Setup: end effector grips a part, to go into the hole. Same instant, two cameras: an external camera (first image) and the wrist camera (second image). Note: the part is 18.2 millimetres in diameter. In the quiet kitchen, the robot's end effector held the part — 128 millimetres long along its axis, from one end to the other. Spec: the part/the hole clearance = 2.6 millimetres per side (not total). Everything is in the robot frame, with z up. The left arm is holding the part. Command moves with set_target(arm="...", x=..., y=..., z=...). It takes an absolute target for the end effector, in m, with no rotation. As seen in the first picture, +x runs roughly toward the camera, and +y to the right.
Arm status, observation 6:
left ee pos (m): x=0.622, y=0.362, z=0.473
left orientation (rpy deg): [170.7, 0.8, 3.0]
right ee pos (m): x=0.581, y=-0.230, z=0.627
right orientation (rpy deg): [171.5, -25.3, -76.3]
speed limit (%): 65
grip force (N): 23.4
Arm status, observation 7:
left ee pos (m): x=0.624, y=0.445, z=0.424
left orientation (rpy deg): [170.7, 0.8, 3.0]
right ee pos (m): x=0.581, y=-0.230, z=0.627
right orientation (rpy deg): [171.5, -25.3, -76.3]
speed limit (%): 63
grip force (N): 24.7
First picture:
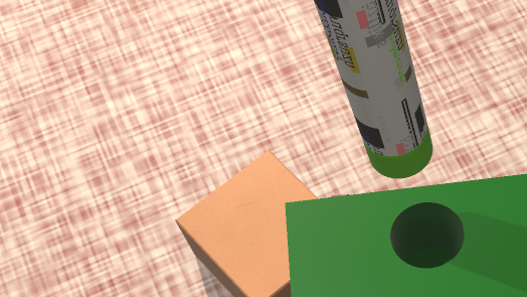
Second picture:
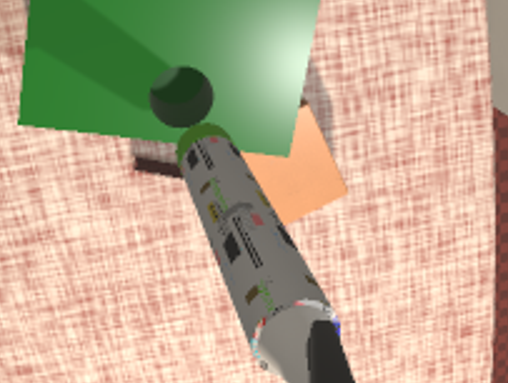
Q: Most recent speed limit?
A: 63%
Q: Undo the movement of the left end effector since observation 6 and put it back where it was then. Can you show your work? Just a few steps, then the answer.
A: Now at x=0.624, y=0.445, z=0.424
Move by x=-0.002, y=-0.083, z=0.049
x: 0.624 - 0.002 = 0.622
y: 0.445 - 0.083 = 0.362
z: 0.424 + 0.049 = 0.473
=> set_target(arm="left", x=0.622, y=0.362, z=0.473)
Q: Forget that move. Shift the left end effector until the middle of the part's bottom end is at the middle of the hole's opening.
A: set_target(arm="left", x=0.628, y=0.449, z=0.380)
